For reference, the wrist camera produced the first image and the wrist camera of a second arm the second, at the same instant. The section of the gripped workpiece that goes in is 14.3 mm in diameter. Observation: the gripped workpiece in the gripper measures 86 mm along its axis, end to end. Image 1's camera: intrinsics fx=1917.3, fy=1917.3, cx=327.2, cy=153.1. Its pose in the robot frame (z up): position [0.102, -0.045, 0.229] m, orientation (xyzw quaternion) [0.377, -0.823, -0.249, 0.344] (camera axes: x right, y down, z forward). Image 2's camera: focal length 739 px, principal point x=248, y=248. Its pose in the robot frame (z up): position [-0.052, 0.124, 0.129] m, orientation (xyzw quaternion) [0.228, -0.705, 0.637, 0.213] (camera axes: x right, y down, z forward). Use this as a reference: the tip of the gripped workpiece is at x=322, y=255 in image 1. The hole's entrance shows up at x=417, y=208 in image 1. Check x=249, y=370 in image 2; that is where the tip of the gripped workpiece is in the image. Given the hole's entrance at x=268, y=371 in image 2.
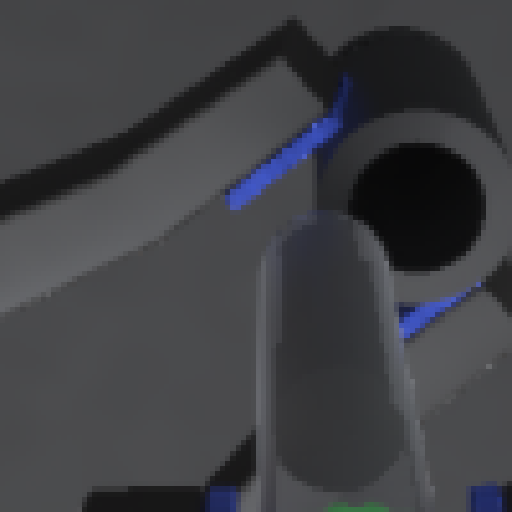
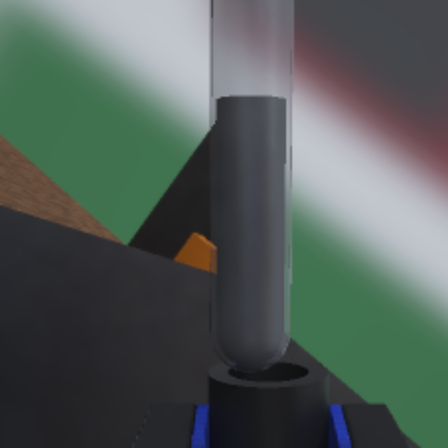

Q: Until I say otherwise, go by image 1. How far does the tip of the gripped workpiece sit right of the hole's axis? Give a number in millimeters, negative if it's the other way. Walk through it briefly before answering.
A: Tip at x=322, y=255, hole at x=417, y=208
Gap along the axis ≈ 3.0 mm
Pushed straight in, it lands at x=322, y=247
Its miss has a component of 100.0 px left
Scale that way ≈ 8.75 px/mm
Offset = 100.0 / 8.75 = 11.4 mm
So: -11.4
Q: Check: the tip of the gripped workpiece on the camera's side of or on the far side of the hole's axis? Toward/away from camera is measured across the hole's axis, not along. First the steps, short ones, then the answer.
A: Image 1: tip at x=322, y=255, hole at x=417, y=208
Image 2: tip at x=249, y=370, hole at x=268, y=371
Let g be the gap along the axis, d the offset away from image 1's camera, and s the offset to the right in image 1
s ≈ -11.4 mm
In image 1 it looks 3.0 mm out along the axis: 0.3 g + 0.95 d + 0.08 s = 3.0
In image 2 it looks 0.1 mm out along the axis: 0.97 g - 0.13 d + 0.21 s = 0.1
Solving: g = 3.0 mm, d = 3.2 mm
So: Far side
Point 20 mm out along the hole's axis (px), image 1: x=430, y=265
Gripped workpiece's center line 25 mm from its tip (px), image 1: x=330, y=336
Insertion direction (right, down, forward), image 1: [-0.02, -0.27, 0.96]
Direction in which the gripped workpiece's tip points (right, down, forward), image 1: [-0.03, -0.27, 0.96]
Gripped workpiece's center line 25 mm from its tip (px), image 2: x=250, y=230
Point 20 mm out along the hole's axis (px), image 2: x=267, y=268
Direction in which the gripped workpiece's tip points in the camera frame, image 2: [-0.01, 1.00, 0.08]
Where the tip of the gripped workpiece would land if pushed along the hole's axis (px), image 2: x=249, y=387
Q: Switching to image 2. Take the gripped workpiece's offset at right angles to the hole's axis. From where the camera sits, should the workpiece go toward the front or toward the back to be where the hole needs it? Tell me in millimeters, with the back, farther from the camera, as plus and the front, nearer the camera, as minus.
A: +11.3 mm
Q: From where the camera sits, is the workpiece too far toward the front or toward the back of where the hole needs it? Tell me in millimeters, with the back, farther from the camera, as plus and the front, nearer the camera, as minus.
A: -11.3 mm
